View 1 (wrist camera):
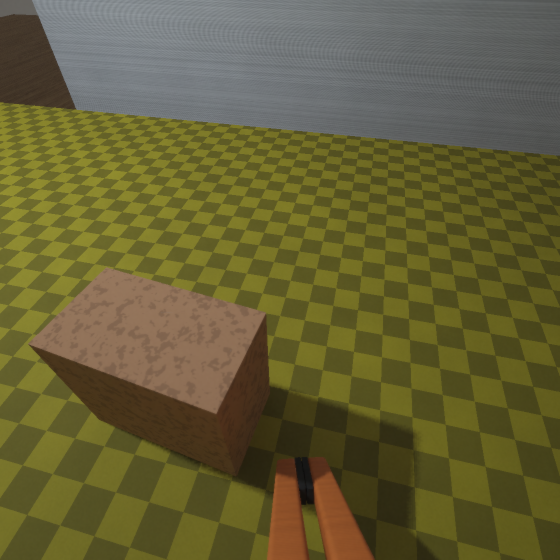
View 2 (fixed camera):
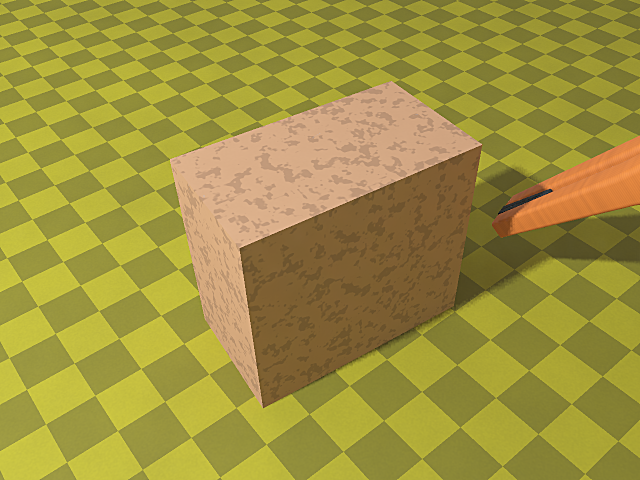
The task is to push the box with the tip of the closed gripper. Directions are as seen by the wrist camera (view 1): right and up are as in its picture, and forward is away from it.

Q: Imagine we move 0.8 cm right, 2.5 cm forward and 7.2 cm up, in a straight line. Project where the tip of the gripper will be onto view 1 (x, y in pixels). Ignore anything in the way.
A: (315, 278)

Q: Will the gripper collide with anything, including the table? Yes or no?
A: No

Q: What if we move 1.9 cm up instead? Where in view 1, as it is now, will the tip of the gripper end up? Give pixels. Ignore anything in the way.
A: (301, 415)

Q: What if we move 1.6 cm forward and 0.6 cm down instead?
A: (298, 459)

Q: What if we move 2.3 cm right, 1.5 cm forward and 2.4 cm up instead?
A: (351, 389)

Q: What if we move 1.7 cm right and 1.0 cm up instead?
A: (344, 437)

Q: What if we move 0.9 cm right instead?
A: (323, 464)

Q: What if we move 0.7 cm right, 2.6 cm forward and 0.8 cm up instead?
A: (312, 416)

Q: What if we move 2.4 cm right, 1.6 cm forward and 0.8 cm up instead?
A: (355, 425)
